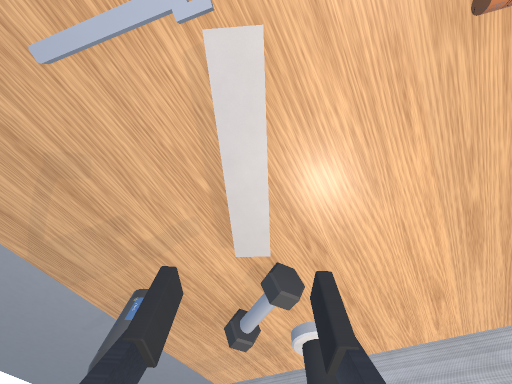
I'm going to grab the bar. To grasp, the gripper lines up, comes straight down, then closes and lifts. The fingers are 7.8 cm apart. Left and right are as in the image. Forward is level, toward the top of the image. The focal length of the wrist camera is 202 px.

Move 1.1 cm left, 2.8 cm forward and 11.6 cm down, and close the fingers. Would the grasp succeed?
Yes

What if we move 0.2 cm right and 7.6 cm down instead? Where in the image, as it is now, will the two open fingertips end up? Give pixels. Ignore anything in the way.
(212, 209) and (296, 211)

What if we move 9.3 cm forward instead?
(135, 114) and (346, 118)
